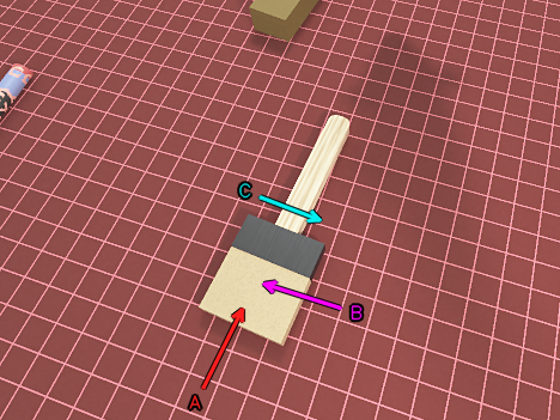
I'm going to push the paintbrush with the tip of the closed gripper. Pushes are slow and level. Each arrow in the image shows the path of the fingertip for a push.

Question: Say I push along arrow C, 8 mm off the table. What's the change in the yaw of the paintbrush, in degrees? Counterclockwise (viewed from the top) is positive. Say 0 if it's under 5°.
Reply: -26
